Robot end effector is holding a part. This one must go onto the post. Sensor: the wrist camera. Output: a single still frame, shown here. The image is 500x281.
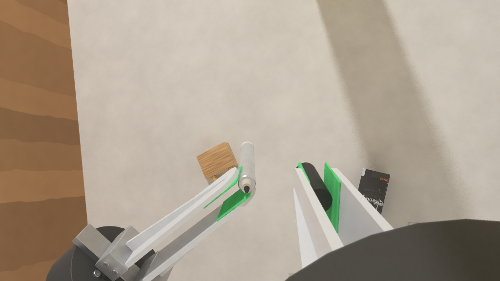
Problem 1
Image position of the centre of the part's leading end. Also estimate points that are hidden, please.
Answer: [305, 172]

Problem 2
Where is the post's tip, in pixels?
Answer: [246, 191]

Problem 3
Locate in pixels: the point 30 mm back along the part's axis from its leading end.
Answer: [315, 193]

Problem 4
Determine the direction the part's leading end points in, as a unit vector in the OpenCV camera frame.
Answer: [-0.01, -0.24, 0.97]

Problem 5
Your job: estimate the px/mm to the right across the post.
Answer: 1.7

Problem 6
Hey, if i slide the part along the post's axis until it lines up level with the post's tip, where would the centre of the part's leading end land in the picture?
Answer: [304, 170]

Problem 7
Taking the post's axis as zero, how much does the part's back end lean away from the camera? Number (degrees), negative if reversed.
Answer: 0.1

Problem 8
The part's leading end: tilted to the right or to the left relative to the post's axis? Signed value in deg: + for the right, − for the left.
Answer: -0.6

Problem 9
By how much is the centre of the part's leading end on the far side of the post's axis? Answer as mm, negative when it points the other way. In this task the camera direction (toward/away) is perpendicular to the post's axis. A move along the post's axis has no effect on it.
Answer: -5.6

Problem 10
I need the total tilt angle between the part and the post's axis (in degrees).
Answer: 0.6°

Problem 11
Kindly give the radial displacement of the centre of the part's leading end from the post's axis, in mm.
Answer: 34.8 mm
